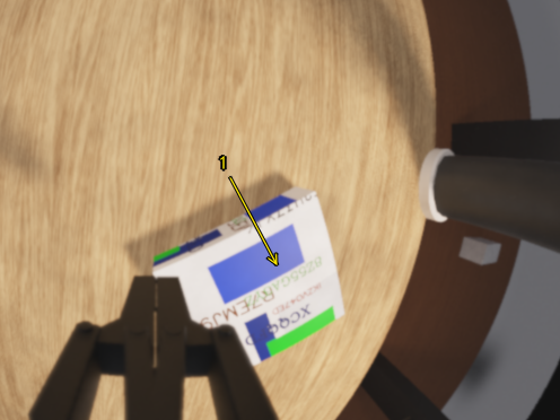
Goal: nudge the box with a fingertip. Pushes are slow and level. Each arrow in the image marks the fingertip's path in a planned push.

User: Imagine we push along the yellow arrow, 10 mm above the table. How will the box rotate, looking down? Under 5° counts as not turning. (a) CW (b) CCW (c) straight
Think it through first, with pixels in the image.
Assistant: The push goes from (230, 177) to (276, 264).
In the image, it goes mostly down.
The center of mass is at (259, 292). Projected to the push's height, it's at (256, 288).
The push's line passes right of the center of mass.
Pushing down, right of the center of mass, turns it clockwise.
Answer: a
